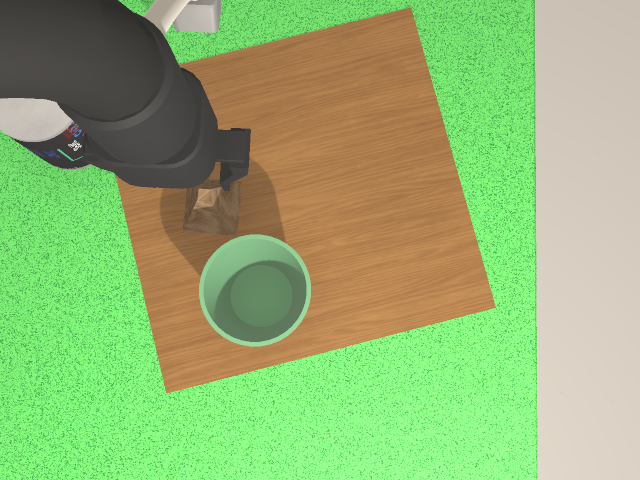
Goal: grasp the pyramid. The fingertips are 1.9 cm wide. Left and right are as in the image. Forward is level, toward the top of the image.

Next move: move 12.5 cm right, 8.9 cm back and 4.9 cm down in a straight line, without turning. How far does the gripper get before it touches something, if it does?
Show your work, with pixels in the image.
Path of the gripper's tip: (190, 176) to (361, 302)
Height above the table: 14.6 cm to 9.7 cm
Nothing is in the way.
Answer: All the way
